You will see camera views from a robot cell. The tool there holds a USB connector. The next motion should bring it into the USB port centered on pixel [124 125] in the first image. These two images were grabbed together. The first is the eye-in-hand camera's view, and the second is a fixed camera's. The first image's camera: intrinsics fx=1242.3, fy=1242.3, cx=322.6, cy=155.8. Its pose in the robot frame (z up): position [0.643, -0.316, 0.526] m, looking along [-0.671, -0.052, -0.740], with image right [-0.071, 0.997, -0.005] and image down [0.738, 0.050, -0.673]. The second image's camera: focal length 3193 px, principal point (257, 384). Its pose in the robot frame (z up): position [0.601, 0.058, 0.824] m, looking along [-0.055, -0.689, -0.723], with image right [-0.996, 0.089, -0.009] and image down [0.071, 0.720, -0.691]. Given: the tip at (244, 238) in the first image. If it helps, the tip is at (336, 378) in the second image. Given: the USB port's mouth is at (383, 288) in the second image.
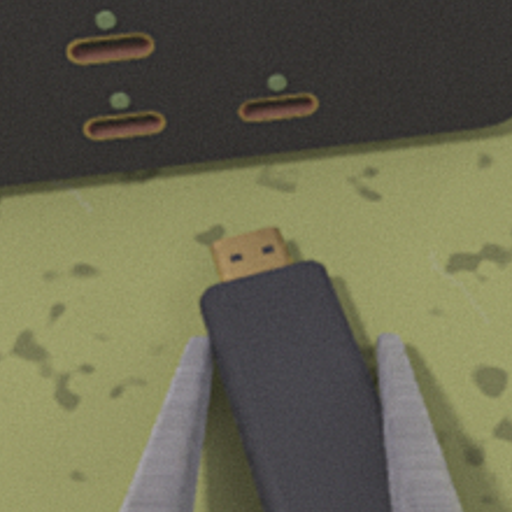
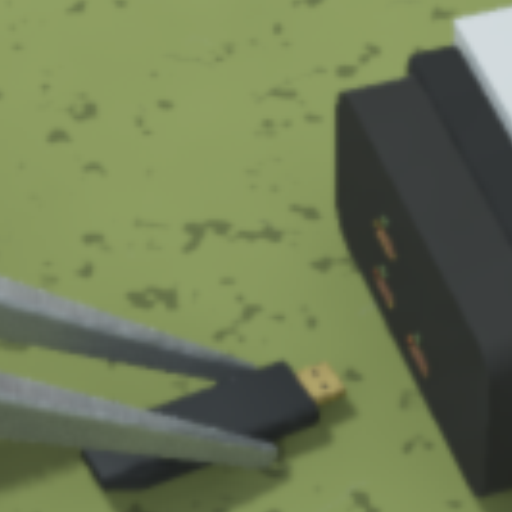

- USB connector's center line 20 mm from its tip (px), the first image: (297, 382)
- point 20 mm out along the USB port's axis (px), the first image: (134, 262)
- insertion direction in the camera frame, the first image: [-0.16, -0.73, 0.67]
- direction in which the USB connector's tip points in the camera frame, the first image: [-0.31, -0.70, 0.65]
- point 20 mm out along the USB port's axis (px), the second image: (277, 314)
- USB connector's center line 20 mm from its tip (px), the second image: (235, 415)
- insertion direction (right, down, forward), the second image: [0.95, -0.23, 0.21]
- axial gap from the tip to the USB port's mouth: 13.2 mm
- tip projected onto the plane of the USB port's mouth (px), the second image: (405, 361)
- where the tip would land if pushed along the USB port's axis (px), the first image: (232, 154)

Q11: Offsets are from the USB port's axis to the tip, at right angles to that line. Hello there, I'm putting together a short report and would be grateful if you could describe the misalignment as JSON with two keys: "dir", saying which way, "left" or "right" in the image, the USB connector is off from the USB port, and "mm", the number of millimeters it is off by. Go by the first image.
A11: {"dir": "right", "mm": 12.1}

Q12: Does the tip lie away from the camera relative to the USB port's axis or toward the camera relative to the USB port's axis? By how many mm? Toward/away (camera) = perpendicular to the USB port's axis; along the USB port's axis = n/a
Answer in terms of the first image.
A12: away, 6.8 mm

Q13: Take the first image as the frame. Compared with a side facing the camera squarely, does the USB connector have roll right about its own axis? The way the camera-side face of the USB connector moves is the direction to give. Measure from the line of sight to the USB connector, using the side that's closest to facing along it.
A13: yes

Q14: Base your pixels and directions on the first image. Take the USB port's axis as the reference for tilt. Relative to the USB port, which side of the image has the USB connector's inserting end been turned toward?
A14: Left

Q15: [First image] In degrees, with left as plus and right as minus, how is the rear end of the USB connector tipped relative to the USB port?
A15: -9.0°

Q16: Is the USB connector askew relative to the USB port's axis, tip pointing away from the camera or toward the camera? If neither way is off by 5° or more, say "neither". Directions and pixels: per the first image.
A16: neither

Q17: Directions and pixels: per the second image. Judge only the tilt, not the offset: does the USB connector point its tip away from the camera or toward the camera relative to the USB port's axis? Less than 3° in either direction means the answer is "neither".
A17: away

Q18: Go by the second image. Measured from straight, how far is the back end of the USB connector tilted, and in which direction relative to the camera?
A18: 6.5°, toward the camera
